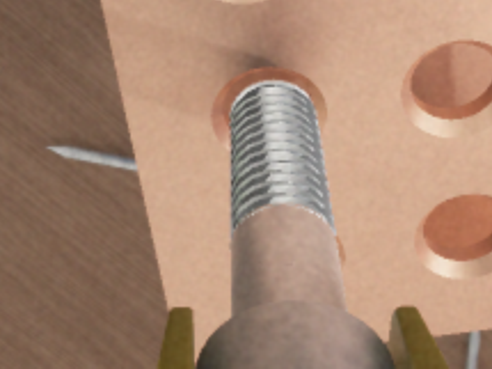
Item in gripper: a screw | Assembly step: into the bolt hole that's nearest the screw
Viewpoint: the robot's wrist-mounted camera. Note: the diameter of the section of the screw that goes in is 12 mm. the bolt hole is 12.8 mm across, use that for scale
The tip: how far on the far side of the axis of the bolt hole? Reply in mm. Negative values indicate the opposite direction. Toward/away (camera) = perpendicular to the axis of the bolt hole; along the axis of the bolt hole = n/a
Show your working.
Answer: Tip at (272, 115), bolt hole at (269, 115)
Gap along the axis ≈ 4.1 mm
Pushed straight in, it lands at (269, 96)
Its miss has a component of 19.1 px closer to the camera
Scale that way ≈ 5.94 px/mm
Offset = 19.1 / 5.94 = 3.2 mm
So: -3.2

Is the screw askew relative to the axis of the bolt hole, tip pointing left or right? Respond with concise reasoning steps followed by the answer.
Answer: Tip at (272, 115)
30 mm back along its center line: (287, 287)
If it were straight, that would be at (301, 303)
The difference has a component of 11.7 px left
At about 9.62 px/mm, that's 11.7 / 9.62 = 1.2 mm
Its rear end leans asin(1.2 / 30) = 2° that way, so its tip points right
So: Right

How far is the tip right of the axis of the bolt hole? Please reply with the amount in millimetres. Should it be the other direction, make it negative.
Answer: 0.5

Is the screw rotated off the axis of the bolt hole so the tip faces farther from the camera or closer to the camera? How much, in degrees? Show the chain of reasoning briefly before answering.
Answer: Tip at (272, 115)
30 mm back along its center line: (287, 287)
If it were straight, that would be at (301, 303)
The difference has a component of 16.1 px closer to the camera
At about 7.24 px/mm, that's 16.1 / 7.24 = 2.2 mm
Its rear end leans asin(2.2 / 30) = 4° that way, so its tip points farther from the camera
So: Farther, 4 degrees

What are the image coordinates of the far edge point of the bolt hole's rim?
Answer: (274, 152)

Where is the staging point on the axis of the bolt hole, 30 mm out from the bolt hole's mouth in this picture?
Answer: (294, 294)
